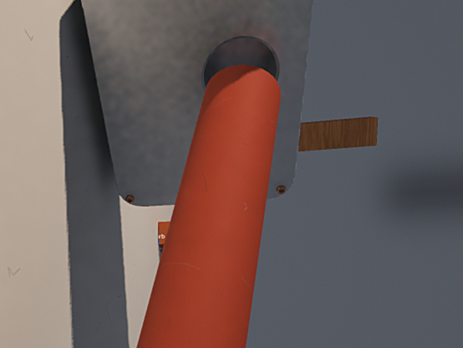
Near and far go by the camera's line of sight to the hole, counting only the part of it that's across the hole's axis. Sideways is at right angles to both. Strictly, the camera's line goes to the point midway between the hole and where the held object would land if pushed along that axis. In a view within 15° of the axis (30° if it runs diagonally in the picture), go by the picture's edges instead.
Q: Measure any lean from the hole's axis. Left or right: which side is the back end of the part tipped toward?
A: Left

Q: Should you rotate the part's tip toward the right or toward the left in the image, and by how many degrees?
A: Toward the left, 15°

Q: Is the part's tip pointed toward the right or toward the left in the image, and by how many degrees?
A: Toward the right, 15°

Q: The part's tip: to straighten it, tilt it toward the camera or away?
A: Away, by 13°.

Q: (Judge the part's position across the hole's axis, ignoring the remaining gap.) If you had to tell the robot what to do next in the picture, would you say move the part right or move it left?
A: I'd say move it right.

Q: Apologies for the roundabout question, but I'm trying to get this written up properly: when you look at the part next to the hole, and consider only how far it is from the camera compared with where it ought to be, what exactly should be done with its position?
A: Move it closer to the camera

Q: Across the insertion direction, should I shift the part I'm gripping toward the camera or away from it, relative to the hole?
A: I should shift it toward the camera.
